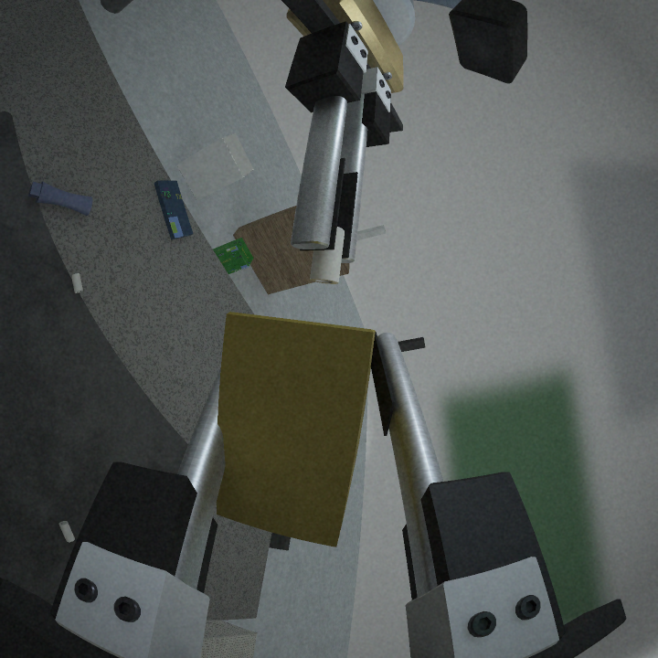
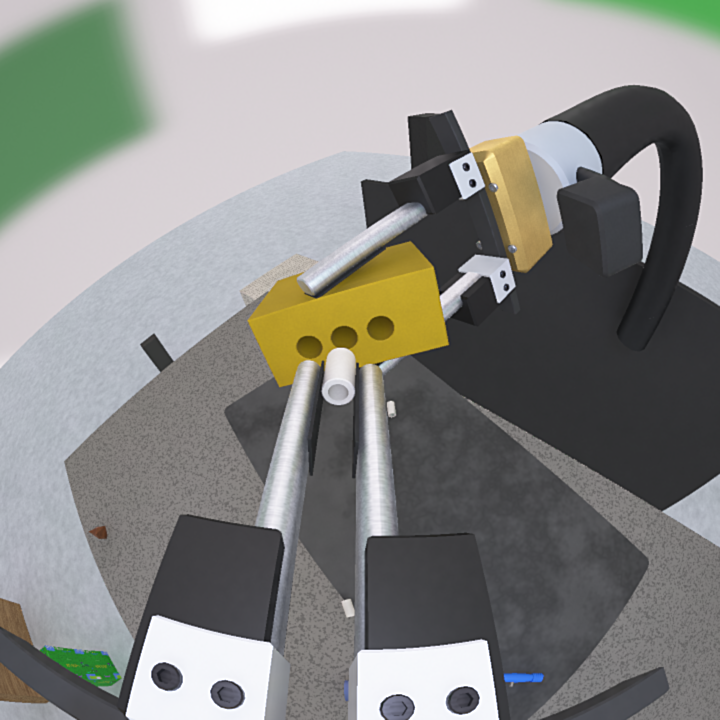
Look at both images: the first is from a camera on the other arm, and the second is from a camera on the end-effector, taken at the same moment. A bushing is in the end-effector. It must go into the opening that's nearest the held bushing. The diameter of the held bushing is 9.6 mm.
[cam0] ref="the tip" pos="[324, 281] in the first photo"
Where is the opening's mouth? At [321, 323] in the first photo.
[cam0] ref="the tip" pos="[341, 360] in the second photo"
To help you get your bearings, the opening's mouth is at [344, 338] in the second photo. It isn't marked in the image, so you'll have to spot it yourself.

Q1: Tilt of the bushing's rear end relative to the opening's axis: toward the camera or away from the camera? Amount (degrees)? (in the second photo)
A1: 0 deg
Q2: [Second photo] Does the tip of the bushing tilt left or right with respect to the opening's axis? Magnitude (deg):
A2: 0 deg
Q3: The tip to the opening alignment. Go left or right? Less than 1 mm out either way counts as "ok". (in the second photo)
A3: ok
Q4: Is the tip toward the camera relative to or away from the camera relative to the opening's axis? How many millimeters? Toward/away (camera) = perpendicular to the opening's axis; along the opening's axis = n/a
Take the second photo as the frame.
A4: Away, 1.3 mm
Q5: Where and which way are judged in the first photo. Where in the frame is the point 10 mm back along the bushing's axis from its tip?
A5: [327, 252]
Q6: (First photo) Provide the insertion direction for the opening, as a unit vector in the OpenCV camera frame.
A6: [-0.12, 0.99, 0.02]
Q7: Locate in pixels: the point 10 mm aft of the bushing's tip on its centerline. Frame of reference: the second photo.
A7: [339, 376]
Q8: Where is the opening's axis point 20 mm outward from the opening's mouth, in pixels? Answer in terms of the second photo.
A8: [342, 366]
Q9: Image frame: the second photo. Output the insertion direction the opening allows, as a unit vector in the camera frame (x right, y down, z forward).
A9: [0.02, -0.50, 0.86]
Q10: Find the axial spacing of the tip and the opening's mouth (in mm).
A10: 13.9 mm
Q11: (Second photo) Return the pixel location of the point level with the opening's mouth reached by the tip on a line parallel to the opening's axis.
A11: [342, 341]
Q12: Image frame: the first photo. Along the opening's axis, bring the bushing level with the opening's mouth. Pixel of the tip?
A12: [318, 322]
